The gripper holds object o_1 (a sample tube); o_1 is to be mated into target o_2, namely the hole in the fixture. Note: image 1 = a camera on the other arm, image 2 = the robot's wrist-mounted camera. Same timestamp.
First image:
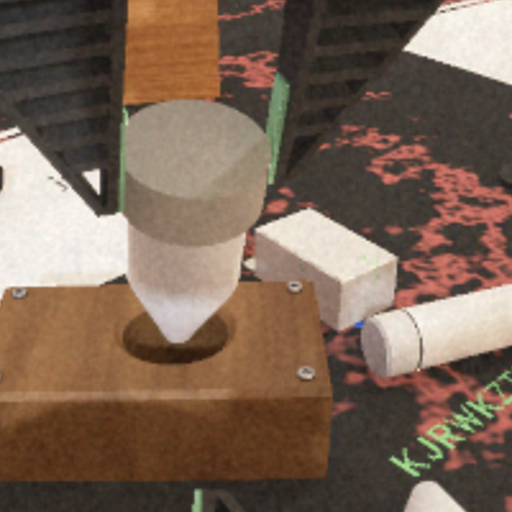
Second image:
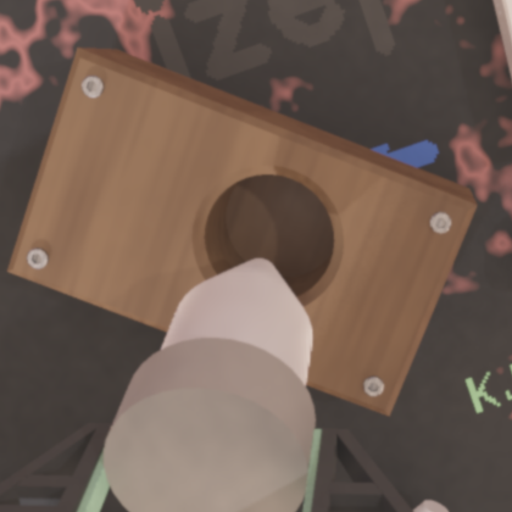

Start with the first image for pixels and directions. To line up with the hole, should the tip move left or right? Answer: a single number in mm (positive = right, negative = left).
-0.4
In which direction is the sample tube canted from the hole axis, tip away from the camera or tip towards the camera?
away
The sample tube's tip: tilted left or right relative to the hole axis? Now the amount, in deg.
left, 5°
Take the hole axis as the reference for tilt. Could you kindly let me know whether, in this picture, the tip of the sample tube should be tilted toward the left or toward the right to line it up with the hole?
The tip should be tilted toward the right.
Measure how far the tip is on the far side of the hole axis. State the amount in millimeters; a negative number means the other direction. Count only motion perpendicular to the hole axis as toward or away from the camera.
-5.8
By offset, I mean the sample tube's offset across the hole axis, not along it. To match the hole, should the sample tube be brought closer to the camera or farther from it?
Farther
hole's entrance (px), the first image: [175, 327]
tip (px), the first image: [177, 333]
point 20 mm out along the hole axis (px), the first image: [170, 255]
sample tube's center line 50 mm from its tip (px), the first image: [191, 170]
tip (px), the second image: [260, 272]
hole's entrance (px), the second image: [267, 241]
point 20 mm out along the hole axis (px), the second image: [251, 262]
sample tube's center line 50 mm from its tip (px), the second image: [213, 441]
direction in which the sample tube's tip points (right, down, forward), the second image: [0.03, -0.49, 0.87]
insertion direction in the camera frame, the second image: [0.03, -0.20, 0.98]
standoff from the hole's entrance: 2.3 mm
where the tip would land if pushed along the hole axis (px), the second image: [261, 269]
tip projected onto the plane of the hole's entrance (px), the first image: [177, 341]
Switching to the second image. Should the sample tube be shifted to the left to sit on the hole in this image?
No
